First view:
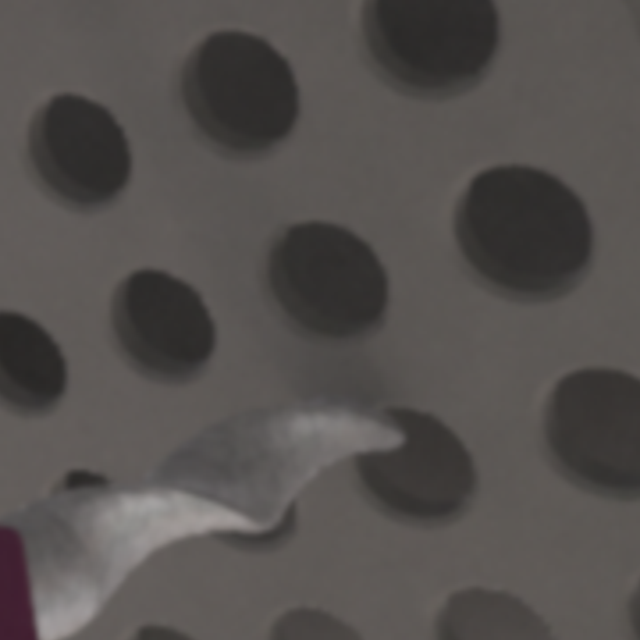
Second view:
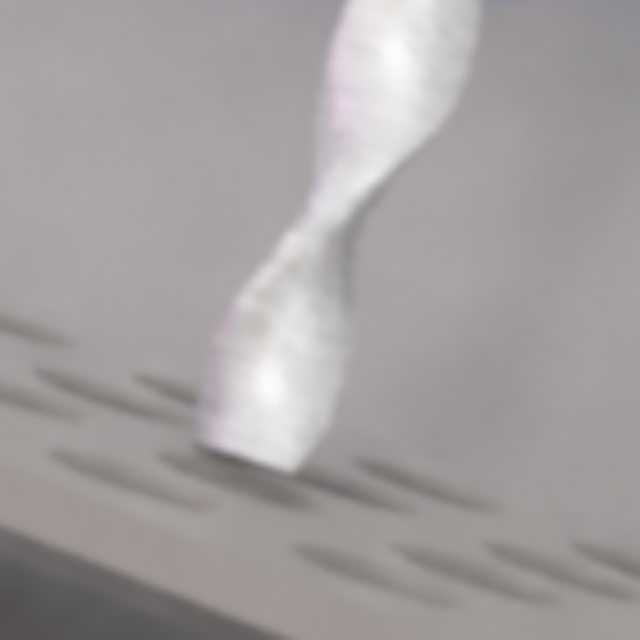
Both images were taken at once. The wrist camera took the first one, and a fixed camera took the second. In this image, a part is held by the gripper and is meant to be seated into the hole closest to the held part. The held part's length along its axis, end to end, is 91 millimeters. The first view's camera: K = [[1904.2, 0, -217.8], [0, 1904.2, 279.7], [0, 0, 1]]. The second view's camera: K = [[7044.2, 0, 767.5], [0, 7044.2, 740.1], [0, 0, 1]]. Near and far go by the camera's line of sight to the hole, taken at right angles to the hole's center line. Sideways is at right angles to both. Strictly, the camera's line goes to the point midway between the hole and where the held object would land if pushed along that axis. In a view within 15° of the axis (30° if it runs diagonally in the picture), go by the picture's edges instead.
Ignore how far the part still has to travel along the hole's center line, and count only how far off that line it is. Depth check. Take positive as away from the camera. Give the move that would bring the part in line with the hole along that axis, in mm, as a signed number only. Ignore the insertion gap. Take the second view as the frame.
-7.1
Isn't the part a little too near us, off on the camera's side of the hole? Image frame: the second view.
No
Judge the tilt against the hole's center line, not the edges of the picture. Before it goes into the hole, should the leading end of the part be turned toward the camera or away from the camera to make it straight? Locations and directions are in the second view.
away
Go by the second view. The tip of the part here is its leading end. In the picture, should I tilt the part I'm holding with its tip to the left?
No
